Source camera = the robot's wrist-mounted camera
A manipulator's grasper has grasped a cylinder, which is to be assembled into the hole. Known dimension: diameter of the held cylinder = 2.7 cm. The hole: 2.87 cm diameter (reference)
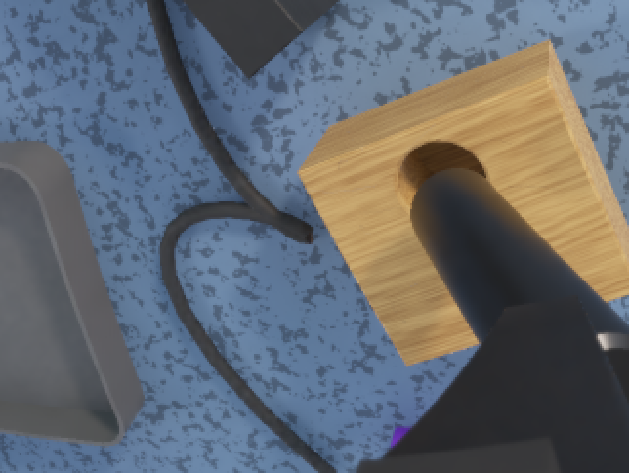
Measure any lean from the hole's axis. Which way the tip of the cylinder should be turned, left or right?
It should be turned to the right.

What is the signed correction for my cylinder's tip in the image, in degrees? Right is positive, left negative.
18°

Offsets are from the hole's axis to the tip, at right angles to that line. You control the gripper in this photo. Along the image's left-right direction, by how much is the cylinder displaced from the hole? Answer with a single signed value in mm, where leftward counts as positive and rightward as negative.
-5.4 mm

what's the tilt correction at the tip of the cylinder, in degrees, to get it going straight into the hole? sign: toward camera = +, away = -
+12°
